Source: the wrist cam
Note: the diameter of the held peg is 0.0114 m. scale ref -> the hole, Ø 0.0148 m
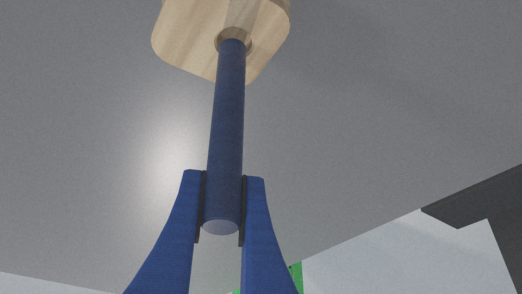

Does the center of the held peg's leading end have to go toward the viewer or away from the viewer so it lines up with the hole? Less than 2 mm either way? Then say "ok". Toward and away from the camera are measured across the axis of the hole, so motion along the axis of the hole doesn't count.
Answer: ok
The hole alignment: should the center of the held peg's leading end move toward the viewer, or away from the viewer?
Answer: toward
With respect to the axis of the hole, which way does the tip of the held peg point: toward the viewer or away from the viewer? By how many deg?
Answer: 0°
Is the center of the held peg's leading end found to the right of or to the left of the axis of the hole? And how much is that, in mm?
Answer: 0.5 mm left
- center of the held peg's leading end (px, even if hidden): (232, 48)
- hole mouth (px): (234, 43)
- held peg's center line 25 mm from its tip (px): (229, 91)
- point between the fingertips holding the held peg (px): (223, 176)
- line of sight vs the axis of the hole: 37°
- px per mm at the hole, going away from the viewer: 2.0
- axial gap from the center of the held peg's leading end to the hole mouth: 1.5 mm
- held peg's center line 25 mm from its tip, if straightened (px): (229, 90)
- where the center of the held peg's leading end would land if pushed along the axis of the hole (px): (232, 46)
